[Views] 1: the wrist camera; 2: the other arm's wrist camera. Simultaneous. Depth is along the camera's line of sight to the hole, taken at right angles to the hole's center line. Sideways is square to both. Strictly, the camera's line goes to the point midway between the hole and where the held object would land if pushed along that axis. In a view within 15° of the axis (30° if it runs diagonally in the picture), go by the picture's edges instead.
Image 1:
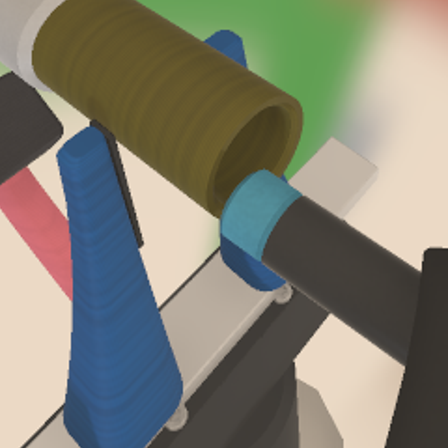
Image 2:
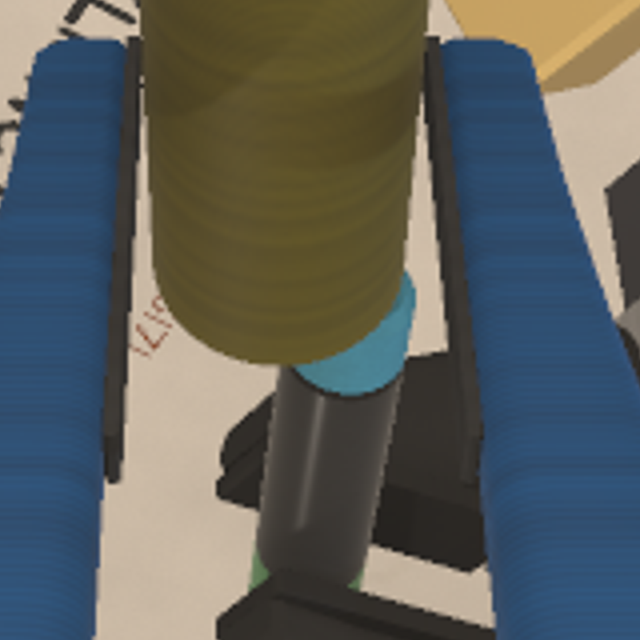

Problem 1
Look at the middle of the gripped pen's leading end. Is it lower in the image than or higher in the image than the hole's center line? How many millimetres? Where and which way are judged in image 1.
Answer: lower, 6.2 mm
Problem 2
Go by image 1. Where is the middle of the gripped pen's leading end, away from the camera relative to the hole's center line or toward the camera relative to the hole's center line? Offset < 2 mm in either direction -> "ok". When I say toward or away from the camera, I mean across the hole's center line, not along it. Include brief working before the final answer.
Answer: Image 1: leading end at [241, 198], hole at [258, 156]
Image 2: leading end at [354, 283], hole at [278, 254]
Let g be the gap along the axis, d the offset away from image 1's camera, and s the offset downward in image 1
s ≈ 6.2 mm
In image 1 it looks 1.4 mm out along the axis: 0.87 g + 0.49 d - 0.01 s = 1.4
In image 2 it looks 2.2 mm out along the axis: 0.57 g + 0.76 d + 0.31 s = 2.2
Solving: g = 2.6 mm, d = -1.5 mm
Final answer: ok
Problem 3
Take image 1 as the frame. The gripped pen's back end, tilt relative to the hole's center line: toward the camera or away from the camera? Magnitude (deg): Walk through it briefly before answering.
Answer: Leading end at [241, 198]
20 mm back along its center line: [349, 273]
If it were straight, that would be at [343, 274]
The difference has a component of 6.4 px away from the camera
At about 2.42 px/mm, that's 6.4 / 2.42 = 2.6 mm
Its back end leans asin(2.6 / 20) = 7° that way, so its leading end points toward the camera
Final answer: away, 7 deg
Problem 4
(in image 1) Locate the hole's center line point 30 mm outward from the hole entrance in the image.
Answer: [413, 263]
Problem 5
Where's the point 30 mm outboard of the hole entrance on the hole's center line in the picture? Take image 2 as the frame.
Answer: [274, 442]
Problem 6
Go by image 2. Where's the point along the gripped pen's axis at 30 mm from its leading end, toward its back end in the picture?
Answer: [318, 499]
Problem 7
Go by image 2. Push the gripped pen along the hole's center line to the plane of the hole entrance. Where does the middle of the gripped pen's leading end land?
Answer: [355, 264]
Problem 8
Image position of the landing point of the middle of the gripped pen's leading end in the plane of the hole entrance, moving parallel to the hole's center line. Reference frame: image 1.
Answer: [228, 189]
